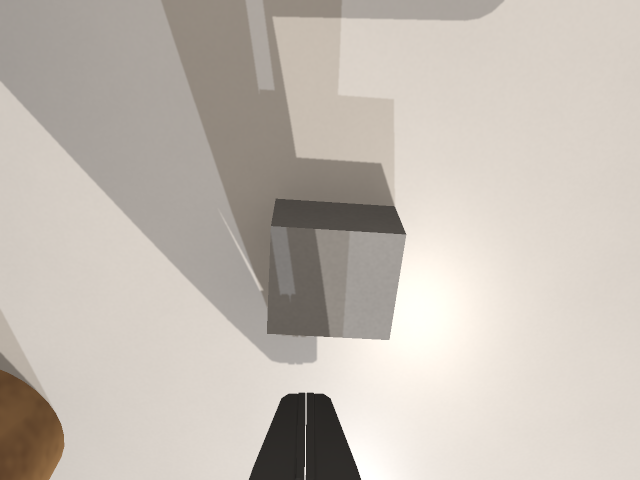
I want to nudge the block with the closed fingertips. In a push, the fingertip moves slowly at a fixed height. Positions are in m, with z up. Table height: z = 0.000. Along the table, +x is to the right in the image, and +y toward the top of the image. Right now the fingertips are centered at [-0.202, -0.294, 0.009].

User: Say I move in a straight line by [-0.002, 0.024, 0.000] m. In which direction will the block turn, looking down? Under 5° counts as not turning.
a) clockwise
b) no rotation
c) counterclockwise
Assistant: a

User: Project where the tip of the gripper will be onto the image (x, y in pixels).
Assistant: [296, 306]

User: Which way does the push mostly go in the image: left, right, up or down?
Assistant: up

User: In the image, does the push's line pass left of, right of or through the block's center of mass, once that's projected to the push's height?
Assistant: Left of it
